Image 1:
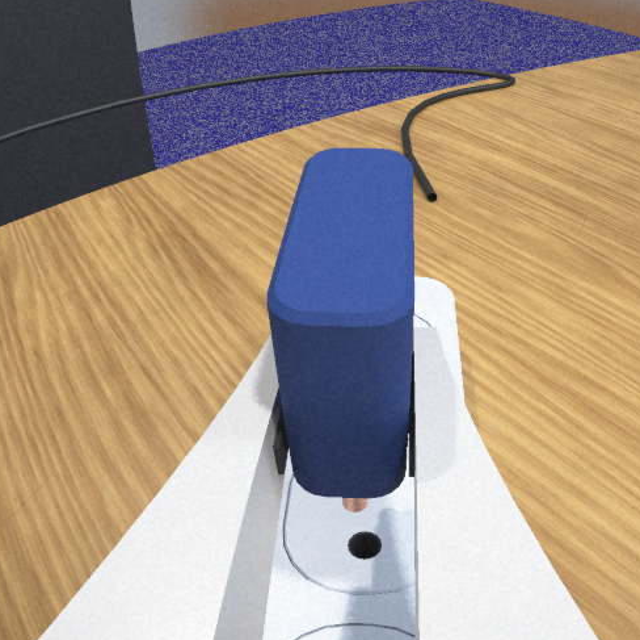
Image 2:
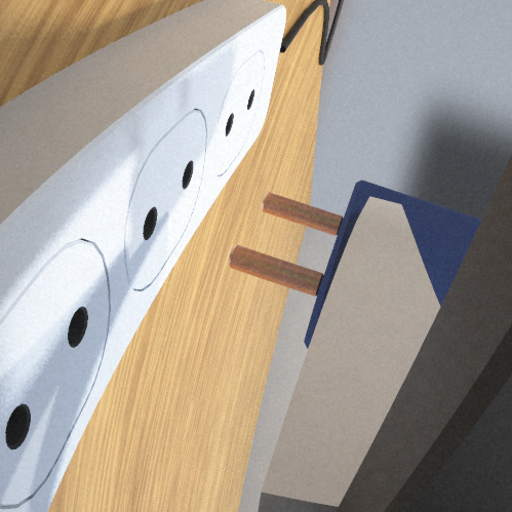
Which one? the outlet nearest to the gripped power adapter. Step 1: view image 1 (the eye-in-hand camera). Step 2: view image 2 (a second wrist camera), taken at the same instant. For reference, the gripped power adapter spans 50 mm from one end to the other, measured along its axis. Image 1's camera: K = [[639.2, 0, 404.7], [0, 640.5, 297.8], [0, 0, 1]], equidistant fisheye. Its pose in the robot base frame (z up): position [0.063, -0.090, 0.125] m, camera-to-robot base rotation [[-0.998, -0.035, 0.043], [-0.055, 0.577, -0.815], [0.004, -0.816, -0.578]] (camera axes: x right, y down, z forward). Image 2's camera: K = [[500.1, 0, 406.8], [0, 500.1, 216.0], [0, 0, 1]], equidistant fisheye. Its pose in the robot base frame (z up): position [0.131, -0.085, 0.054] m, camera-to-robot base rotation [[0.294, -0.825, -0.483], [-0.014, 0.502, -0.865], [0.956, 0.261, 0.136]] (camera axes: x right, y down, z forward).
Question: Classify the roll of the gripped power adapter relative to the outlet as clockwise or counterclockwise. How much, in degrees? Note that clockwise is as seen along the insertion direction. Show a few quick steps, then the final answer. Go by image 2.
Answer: Across its tip, its midline runs from [247, 234] to [250, 217]
Matched to the outlet, that would run from [247, 234] to [250, 217]
So it's rolled about 0°
Answer: 0 degrees
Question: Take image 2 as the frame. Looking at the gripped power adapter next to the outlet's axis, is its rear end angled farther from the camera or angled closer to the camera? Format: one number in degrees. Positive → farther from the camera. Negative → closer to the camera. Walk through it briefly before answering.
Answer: If it were straight, the gripped power adapter would be seen about 81° from end-on
It's seen about 79° from end-on
Its rear end leans 81 - 79 = 2° closer to the camera, so its tip points farther from the camera
Answer: -2
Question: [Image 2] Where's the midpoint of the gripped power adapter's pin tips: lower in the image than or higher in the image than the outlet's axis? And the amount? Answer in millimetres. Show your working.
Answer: Tip at [249, 226], outlet at [170, 197]
Gap along the axis ≈ 18.1 mm
Pushed straight in, it lands at [164, 202]
Its miss has a component of 6.0 px down in the image
Scale that way ≈ 5.0 px/mm
Offset = 6.0 / 5.0 = 1.2 mm
Answer: Lower, 1.2 mm
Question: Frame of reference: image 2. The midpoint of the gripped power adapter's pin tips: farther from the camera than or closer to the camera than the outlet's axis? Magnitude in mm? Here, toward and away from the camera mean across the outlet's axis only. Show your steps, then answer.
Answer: Image 2: tip at [249, 226], outlet at [170, 197]
Image 1: tip at [358, 458], outlet at [366, 505]
Let g be the gap along the axis, d the offset away from image 2's camera, and s the offset downward in image 2
s ≈ 1.2 mm
In image 2 it looks 16.3 mm out along the axis: 0.95 g + 0.32 d = 16.3
In image 1 it looks -1.0 mm across the axis (right is positive): 0.69 d + 0.73 s = -1.0
Solving: g = 18.1 mm, d = -2.7 mm
Answer: Closer, 2.7 mm
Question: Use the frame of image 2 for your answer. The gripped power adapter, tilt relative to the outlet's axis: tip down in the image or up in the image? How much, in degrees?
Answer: Up, 3 degrees
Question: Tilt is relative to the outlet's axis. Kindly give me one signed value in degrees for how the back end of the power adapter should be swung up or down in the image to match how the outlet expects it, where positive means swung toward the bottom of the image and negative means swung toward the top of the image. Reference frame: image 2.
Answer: -3°
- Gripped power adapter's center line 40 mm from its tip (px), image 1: [351, 275]
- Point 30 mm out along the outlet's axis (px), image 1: [359, 400]
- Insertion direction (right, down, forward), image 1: [0.00, 0.82, 0.58]
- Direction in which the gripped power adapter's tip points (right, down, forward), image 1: [-0.03, 0.78, 0.62]
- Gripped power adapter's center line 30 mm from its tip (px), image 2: [396, 274]
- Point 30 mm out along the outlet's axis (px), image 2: [309, 236]
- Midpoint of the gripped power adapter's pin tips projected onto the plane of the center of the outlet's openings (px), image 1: [362, 517]
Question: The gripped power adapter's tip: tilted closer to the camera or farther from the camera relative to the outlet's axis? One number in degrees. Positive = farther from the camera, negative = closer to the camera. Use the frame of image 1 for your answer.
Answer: 3
